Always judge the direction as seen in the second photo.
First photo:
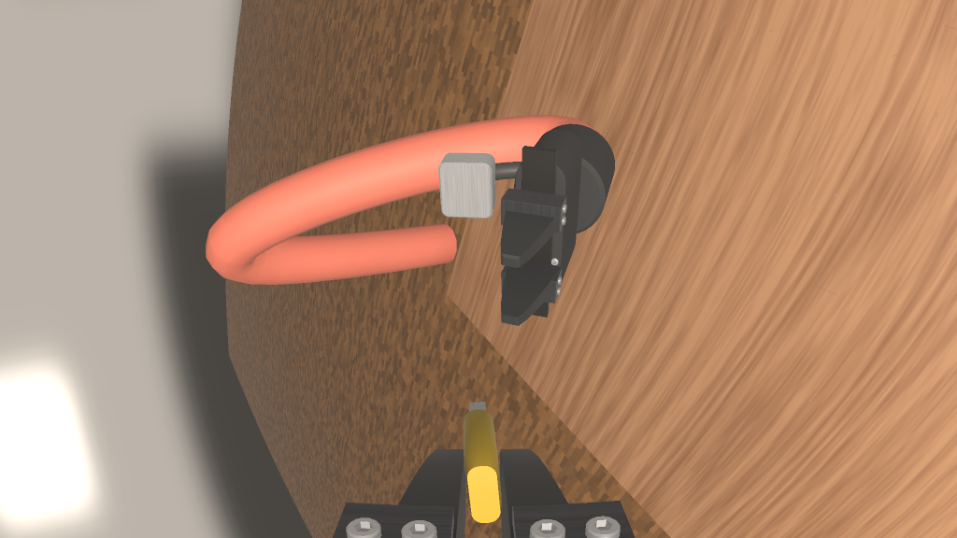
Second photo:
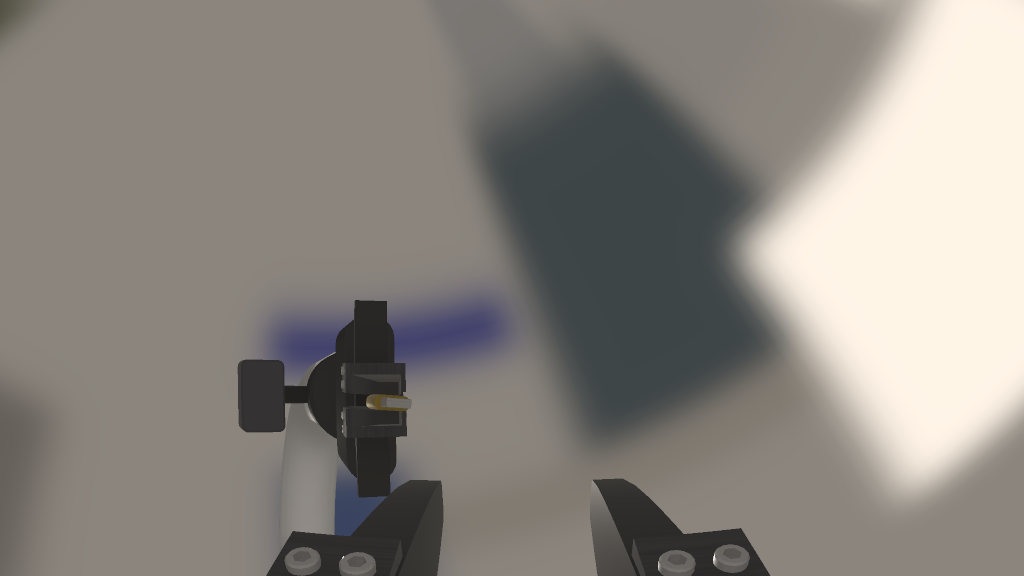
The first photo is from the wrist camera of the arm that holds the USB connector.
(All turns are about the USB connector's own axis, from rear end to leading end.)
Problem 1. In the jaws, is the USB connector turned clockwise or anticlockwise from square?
Clockwise
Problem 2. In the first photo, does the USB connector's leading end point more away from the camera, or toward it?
Away
